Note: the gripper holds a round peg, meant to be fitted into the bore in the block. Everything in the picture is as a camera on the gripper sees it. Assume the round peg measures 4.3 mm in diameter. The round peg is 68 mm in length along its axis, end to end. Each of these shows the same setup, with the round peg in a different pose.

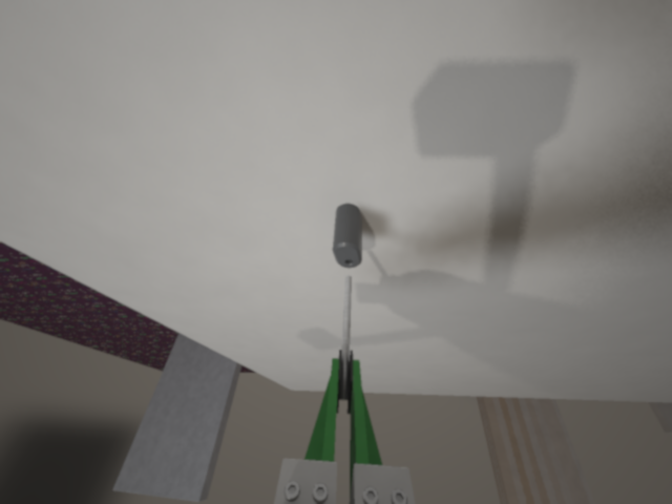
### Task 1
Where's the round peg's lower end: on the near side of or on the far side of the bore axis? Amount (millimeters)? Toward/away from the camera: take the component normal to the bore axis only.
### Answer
0.0 mm
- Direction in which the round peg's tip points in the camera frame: [0.06, -0.80, 0.60]
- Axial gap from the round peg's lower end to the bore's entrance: 11.3 mm

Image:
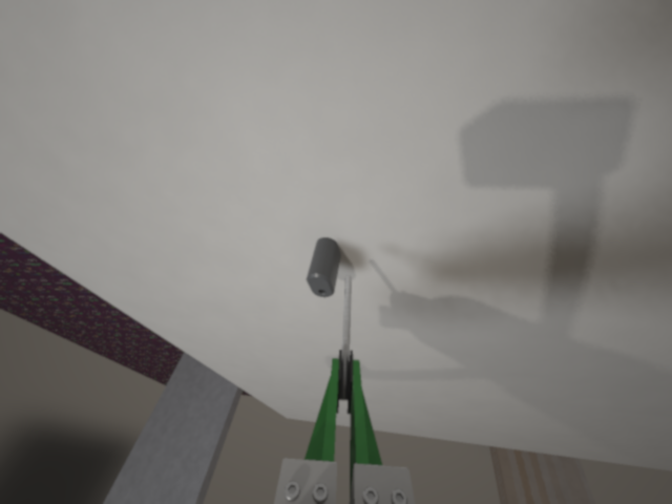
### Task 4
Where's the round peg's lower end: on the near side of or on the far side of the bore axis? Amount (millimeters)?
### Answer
24.6 mm to the near side
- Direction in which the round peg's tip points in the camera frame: [0.06, -0.80, 0.60]
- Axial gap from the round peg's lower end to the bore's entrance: 0.9 mm

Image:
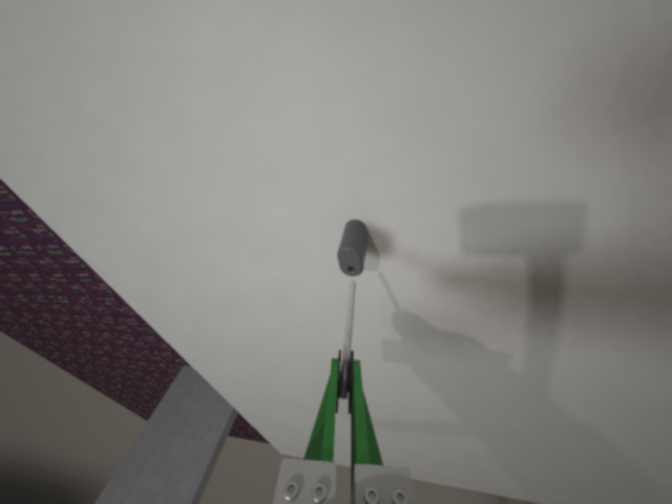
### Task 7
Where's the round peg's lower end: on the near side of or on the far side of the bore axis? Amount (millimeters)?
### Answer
4.5 mm to the near side
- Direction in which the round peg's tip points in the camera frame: [0.11, -0.72, 0.68]
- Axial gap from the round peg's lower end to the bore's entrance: 15.7 mm

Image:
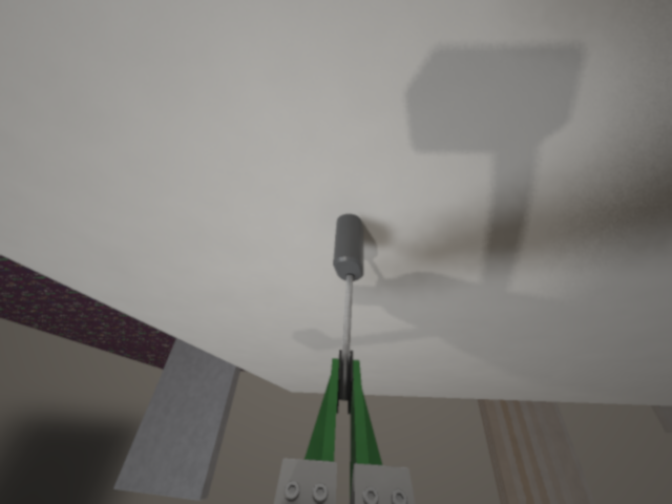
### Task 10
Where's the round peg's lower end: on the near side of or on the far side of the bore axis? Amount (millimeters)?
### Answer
0.1 mm to the near side
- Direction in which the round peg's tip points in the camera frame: [0.07, -0.82, 0.57]
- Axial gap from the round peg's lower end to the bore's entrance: 0.2 mm

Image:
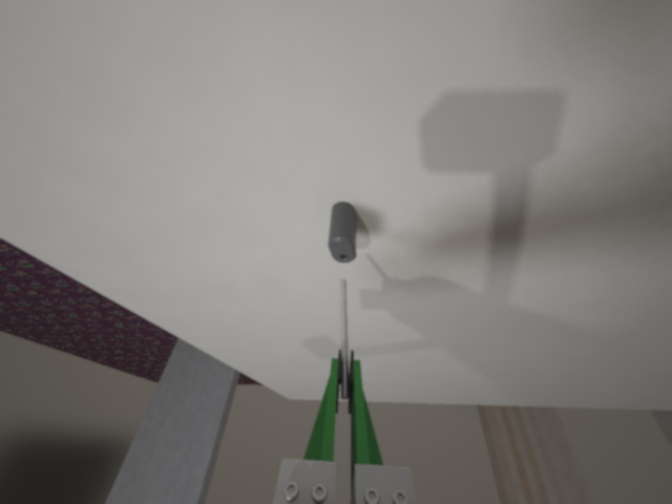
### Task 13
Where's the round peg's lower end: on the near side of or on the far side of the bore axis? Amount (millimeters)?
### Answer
1.4 mm to the far side
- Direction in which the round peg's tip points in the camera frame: [0.00, -0.75, 0.66]
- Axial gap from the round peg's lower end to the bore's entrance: 17.8 mm
